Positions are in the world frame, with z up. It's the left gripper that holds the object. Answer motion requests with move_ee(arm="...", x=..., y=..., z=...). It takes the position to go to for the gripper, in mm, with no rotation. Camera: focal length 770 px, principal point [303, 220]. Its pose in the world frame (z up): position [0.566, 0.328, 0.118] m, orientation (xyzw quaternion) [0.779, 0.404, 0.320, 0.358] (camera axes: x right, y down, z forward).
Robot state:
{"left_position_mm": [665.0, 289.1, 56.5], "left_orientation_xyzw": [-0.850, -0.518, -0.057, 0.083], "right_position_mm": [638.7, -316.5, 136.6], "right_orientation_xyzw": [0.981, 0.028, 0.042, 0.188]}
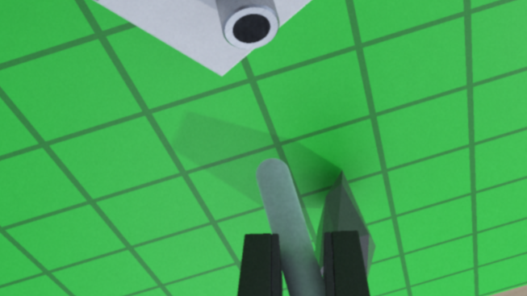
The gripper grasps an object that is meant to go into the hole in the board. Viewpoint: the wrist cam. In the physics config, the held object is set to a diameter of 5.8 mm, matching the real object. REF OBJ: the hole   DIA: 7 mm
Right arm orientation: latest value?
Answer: [0.981, 0.028, 0.042, 0.188]
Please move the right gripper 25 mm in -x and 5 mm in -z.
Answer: move_ee(arm="right", x=613.7, y=-316.5, z=131.6)
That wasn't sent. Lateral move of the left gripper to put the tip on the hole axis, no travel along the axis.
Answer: move_ee(arm="left", x=658.3, y=294.6, z=56.5)
